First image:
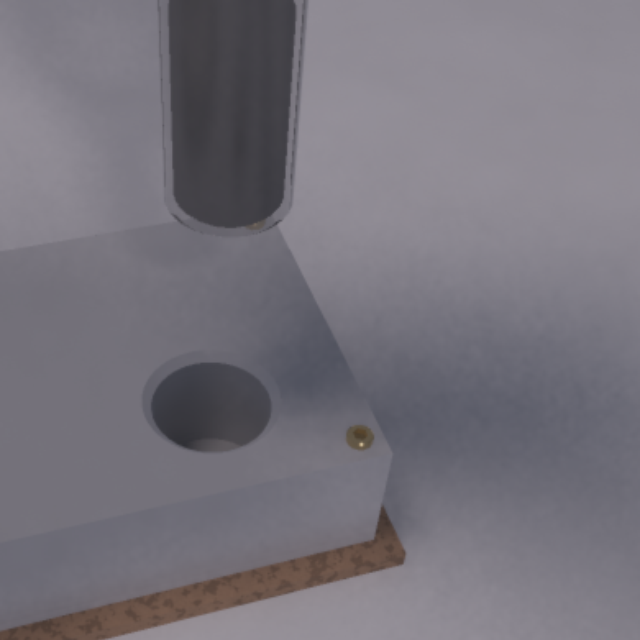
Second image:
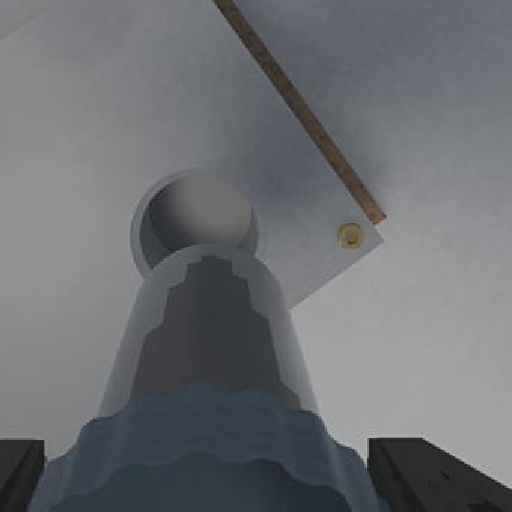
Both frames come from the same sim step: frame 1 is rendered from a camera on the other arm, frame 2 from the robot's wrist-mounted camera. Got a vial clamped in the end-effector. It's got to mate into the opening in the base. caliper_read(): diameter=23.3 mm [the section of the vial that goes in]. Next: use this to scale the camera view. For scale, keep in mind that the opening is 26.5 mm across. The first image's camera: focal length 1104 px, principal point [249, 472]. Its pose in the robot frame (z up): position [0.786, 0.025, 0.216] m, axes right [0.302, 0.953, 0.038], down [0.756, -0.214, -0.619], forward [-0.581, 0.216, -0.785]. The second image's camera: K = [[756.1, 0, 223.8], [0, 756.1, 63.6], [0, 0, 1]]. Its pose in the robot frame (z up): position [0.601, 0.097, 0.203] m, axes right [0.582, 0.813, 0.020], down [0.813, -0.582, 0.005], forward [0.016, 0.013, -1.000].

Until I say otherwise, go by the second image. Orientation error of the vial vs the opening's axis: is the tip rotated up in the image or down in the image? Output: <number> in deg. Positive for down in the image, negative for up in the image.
0.0
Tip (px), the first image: [228, 199]
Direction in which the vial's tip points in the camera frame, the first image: [-0.03, 0.62, 0.78]
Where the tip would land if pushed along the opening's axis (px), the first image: [222, 401]

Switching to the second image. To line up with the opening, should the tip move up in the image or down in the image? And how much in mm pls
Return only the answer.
Down, 0.3 mm
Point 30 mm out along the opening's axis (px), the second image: [196, 275]
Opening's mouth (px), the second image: [198, 236]
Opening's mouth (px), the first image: [211, 399]

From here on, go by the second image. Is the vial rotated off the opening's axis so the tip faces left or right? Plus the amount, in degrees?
Right, 0.4 deg
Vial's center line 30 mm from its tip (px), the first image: [231, 45]
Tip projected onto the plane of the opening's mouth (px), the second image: [210, 235]
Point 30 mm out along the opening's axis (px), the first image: [213, 297]
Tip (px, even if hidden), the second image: [210, 320]

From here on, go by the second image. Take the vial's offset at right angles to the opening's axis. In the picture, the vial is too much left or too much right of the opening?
Too much right
